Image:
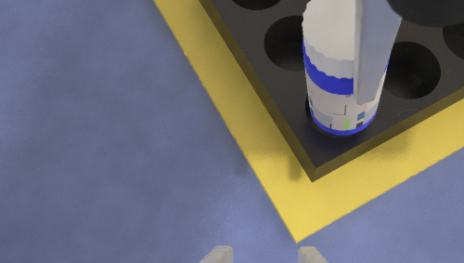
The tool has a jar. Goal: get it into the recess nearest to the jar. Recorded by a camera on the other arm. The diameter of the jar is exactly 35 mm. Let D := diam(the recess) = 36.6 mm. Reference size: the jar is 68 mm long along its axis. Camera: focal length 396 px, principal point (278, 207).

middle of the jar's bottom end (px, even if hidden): (343, 105)
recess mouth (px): (338, 106)
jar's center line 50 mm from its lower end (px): (346, 48)
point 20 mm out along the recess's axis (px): (344, 87)
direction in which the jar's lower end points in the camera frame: [0.13, 0.21, 0.97]
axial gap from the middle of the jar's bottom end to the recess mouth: 0.84 cm
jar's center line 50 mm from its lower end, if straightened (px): (363, 45)

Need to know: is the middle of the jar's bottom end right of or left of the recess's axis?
right

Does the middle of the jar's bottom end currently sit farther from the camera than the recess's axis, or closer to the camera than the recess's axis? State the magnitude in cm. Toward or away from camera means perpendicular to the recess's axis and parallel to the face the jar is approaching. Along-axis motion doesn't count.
closer, 0.32 cm

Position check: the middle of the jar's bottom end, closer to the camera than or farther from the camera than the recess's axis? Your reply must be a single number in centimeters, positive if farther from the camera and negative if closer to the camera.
-0.32

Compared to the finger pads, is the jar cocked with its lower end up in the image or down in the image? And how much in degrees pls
0.0°

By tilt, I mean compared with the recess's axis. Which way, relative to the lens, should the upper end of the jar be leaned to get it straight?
Away from the lens

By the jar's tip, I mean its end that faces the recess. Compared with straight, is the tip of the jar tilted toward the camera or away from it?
The tip is tilted 3.6° away from the camera.

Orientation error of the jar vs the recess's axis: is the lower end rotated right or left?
right

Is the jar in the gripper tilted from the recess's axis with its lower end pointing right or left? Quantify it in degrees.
right, 7.0°
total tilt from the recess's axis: 7.8°
